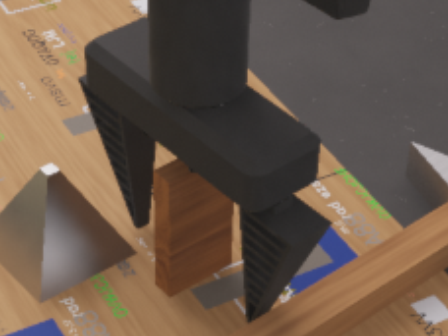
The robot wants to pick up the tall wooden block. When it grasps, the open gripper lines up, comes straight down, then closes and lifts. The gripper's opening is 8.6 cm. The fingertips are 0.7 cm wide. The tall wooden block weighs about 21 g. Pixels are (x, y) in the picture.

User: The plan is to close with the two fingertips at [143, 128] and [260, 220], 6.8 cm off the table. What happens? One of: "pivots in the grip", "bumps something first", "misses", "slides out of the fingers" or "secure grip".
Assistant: secure grip
